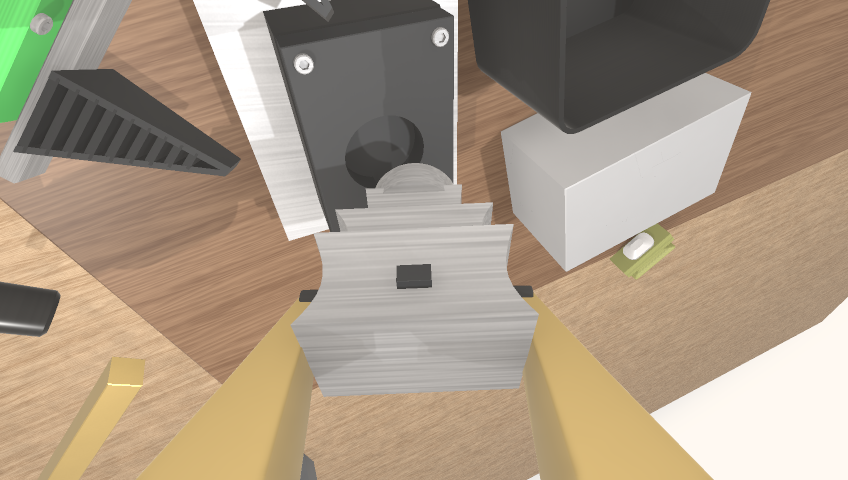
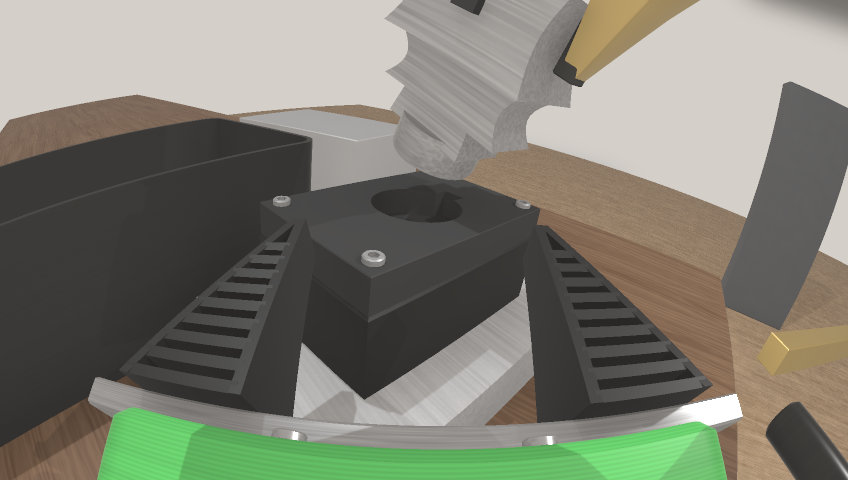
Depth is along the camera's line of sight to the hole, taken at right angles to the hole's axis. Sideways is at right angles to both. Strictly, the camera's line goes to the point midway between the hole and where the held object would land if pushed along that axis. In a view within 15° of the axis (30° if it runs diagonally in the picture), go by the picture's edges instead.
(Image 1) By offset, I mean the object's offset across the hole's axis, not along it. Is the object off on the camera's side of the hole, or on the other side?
the other side

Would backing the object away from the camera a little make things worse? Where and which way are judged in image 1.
Yes

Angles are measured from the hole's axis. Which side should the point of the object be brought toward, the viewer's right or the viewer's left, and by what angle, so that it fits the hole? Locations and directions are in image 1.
The viewer's left, 19°

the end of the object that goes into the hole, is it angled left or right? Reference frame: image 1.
right

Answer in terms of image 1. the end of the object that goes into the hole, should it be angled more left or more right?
left

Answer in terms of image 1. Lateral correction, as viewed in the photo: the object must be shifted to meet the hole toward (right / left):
Left
